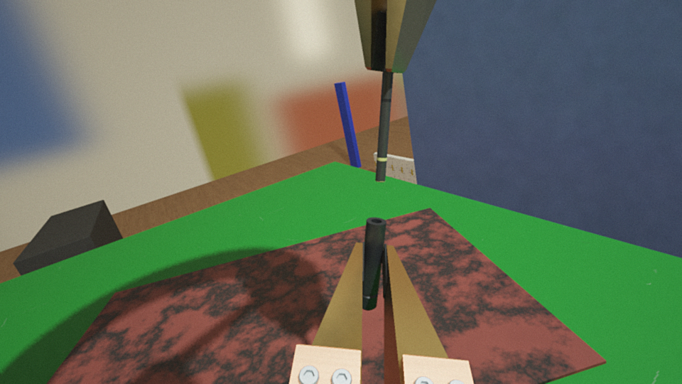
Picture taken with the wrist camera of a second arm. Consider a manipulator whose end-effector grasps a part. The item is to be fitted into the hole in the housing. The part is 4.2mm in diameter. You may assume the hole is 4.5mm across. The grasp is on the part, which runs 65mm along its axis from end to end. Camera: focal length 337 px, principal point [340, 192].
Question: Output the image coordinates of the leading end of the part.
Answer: [380, 181]
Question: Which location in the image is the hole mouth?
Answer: [376, 221]
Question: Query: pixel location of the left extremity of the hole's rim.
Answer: [371, 220]
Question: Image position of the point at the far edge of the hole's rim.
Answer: [376, 219]
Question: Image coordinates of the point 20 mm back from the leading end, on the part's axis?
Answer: [383, 133]
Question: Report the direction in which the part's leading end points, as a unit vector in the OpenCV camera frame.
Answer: [-0.04, 0.96, 0.28]
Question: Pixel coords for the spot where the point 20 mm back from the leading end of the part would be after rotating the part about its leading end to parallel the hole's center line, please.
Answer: [385, 133]
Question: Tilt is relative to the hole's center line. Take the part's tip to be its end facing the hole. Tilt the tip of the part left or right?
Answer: Left
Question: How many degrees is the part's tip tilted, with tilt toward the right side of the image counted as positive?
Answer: 2.0°
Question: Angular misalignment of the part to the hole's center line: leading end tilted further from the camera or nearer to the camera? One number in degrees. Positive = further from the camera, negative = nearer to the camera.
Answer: -1.1
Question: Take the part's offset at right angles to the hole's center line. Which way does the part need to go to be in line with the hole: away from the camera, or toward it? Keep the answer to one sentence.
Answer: It needs to go toward the camera.
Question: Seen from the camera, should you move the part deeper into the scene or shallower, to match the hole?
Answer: Shallower
